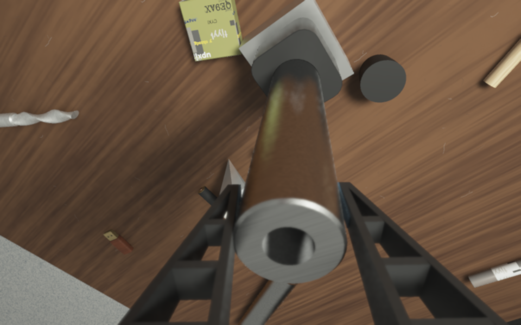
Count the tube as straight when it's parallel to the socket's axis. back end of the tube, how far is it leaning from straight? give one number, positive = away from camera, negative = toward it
-4°
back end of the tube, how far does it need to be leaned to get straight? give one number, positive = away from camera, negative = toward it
+4°
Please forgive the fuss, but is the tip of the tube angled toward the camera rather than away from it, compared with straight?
No
